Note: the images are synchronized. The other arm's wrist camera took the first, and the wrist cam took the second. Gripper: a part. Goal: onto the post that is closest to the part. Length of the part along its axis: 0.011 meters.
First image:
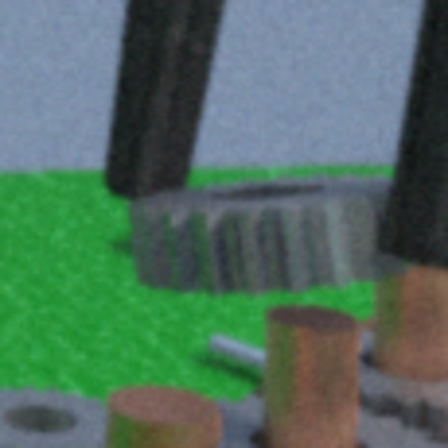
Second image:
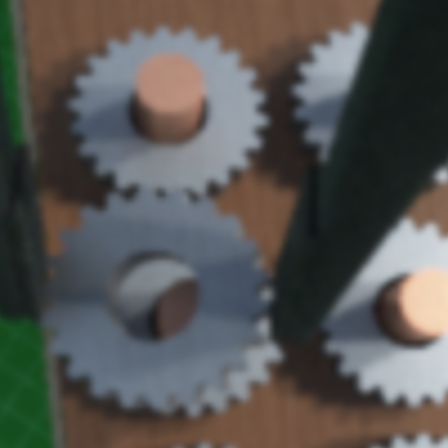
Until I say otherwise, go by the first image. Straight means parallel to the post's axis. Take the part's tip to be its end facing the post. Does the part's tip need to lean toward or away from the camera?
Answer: It needs to lean away from the camera.
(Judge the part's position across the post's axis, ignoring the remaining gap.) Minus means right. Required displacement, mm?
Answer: -5 mm
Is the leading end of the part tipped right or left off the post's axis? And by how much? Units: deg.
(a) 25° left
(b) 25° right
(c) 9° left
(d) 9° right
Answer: d
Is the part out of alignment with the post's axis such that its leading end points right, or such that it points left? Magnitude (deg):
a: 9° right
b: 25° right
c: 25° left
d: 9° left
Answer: a
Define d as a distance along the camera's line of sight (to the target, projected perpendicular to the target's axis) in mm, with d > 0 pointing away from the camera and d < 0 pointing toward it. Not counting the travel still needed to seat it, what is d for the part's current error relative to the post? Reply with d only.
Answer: 3
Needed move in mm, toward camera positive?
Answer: 3 mm
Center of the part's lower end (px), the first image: (276, 268)
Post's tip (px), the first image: (312, 317)
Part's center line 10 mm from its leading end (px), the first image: (267, 199)
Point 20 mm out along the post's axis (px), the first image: (316, 177)
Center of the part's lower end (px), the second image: (162, 303)
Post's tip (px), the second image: (193, 309)
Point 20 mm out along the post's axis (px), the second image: (198, 295)
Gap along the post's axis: 6 mm
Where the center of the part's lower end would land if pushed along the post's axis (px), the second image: (161, 307)
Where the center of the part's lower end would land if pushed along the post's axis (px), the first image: (275, 307)
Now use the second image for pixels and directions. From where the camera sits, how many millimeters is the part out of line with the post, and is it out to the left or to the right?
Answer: 6 mm, to the left
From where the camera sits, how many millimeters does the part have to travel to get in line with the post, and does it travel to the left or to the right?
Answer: 6 mm, to the right
